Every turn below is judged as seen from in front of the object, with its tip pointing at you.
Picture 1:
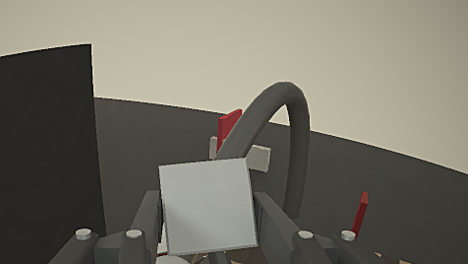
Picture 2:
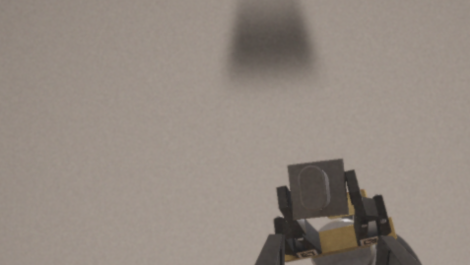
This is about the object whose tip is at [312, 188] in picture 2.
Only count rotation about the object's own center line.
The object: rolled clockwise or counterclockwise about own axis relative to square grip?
clockwise
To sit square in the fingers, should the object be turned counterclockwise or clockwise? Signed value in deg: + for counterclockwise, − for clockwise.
7
